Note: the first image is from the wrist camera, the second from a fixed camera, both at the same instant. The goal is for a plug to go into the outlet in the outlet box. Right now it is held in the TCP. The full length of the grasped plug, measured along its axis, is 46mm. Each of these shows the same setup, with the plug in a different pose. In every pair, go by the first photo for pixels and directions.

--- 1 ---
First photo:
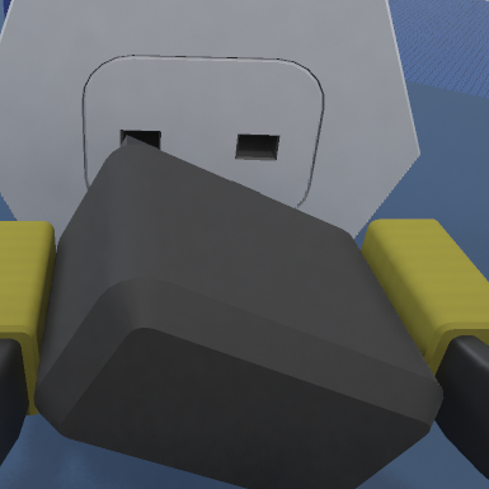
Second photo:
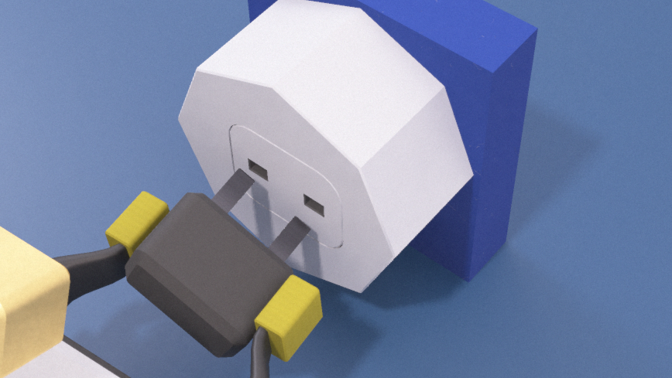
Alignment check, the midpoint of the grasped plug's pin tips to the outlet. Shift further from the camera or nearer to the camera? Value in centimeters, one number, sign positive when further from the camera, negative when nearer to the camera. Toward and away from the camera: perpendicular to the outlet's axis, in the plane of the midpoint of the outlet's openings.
-0.32

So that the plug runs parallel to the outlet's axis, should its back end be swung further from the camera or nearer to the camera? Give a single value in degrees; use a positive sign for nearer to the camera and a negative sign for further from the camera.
4

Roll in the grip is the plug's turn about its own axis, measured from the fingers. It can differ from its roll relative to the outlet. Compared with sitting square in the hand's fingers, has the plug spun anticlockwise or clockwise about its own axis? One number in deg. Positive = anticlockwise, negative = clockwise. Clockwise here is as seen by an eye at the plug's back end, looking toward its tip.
-27
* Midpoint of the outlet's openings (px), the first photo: [198, 145]

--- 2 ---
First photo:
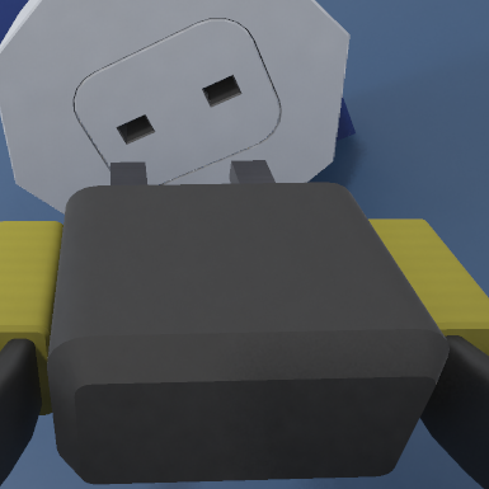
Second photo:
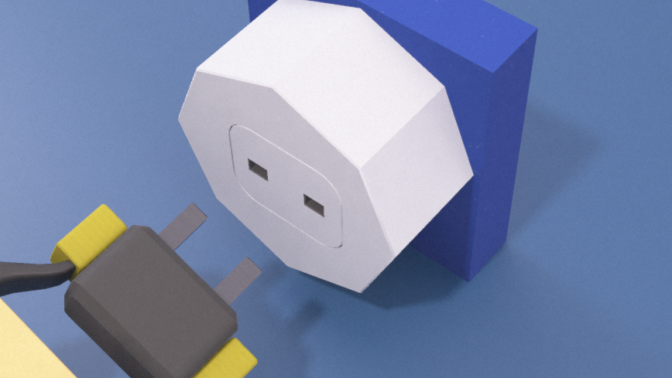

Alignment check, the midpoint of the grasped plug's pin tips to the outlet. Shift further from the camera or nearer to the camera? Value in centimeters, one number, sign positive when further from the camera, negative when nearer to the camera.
0.20

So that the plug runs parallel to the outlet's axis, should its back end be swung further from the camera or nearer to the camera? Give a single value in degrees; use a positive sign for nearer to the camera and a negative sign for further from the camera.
2

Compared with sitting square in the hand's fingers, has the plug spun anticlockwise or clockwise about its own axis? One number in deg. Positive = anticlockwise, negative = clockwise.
0
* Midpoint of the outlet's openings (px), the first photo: [178, 110]

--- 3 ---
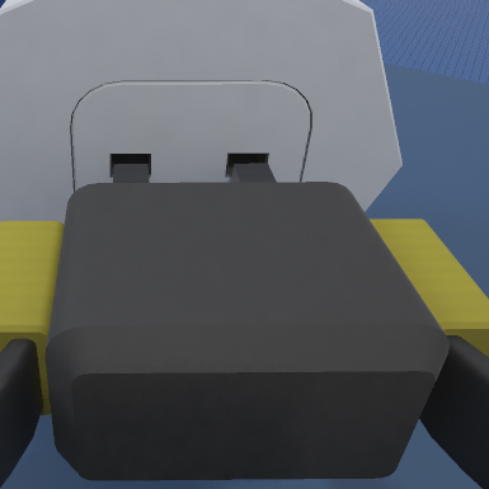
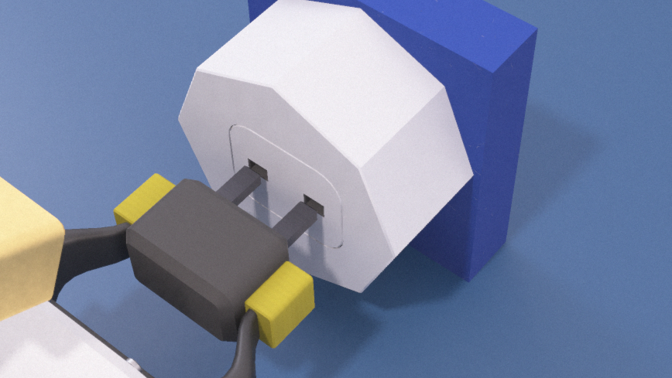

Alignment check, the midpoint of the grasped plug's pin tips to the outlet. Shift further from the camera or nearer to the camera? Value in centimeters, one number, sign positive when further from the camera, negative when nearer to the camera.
0.00

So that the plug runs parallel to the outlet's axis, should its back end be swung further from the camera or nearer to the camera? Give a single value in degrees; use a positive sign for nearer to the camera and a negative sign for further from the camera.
0

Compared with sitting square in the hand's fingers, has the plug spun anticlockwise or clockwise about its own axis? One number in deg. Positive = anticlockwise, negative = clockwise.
0
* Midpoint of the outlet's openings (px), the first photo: [188, 165]
